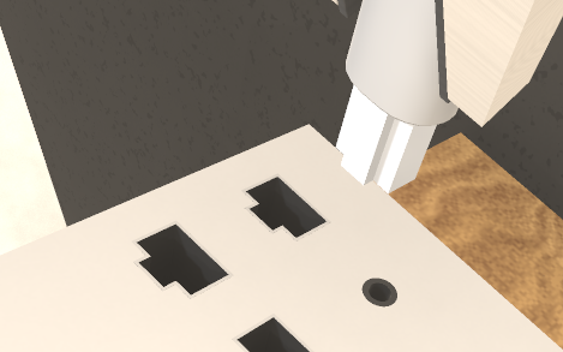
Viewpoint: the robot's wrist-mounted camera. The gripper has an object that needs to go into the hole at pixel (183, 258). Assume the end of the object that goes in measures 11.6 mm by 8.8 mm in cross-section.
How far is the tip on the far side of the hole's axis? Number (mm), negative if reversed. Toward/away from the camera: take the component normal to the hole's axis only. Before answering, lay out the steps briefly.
Tip at (375, 164), hole at (183, 258)
Gap along the axis ≈ 14.7 mm
Pushed straight in, it lands at (353, 227)
Its miss has a component of 73.7 px farther from the camera
Scale that way ≈ 4.47 px/mm
Offset = 73.7 / 4.47 = 16.5 mm
Answer: 16.5
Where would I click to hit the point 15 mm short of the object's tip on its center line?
(401, 87)
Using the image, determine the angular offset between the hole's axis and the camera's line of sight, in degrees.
41
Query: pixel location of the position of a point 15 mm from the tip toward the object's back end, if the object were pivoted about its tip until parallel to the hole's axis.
(401, 87)
